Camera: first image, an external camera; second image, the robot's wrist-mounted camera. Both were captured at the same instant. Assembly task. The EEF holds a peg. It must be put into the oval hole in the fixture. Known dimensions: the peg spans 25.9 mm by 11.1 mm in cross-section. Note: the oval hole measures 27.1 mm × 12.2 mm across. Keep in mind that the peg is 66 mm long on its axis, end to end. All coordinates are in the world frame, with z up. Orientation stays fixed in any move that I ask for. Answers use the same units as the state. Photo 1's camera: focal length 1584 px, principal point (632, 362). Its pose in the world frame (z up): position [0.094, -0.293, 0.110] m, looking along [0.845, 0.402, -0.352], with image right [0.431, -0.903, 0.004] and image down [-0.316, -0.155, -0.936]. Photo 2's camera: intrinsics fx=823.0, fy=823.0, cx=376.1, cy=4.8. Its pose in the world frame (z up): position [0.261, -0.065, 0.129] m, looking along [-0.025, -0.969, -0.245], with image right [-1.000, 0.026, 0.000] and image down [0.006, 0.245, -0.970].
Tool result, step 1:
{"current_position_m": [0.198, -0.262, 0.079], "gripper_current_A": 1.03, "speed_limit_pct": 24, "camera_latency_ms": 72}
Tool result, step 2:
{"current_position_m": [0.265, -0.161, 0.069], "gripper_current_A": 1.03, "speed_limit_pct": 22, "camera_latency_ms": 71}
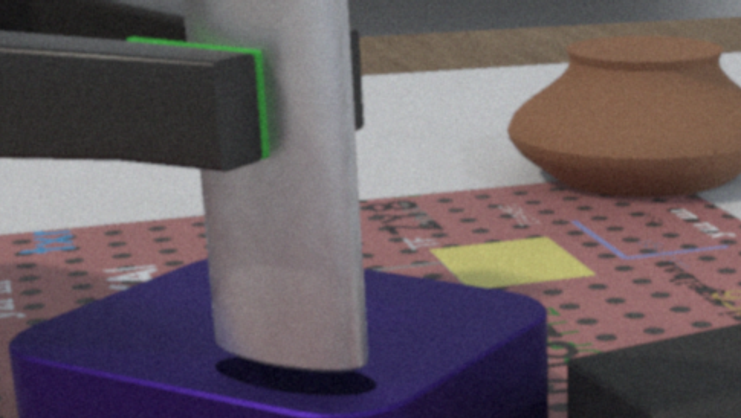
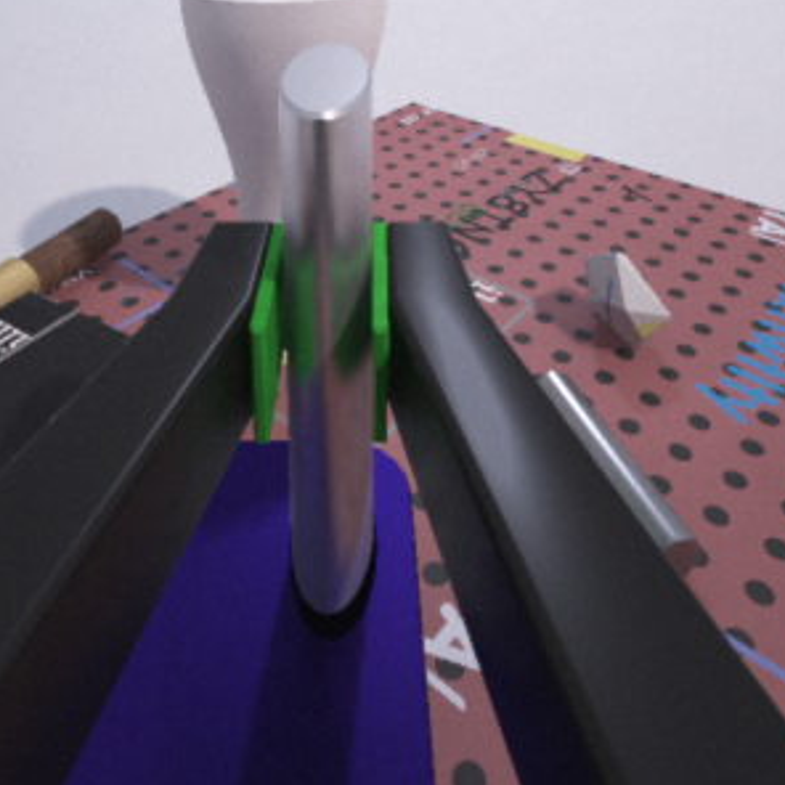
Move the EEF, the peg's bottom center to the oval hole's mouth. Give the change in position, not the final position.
[0.000, 0.000, -0.003]
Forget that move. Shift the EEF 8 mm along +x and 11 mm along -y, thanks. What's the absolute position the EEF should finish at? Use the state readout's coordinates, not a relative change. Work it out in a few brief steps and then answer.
Now at [0.265, -0.161, 0.069]
Move by [0.008, -0.011, 0.000]
x: 0.265 + 0.008 = 0.273
y: -0.161 - 0.011 = -0.172
z: 0.069 + 0.000 = 0.069
Answer: [0.273, -0.172, 0.069]
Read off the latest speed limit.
22%
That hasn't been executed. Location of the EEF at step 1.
[0.198, -0.262, 0.079]
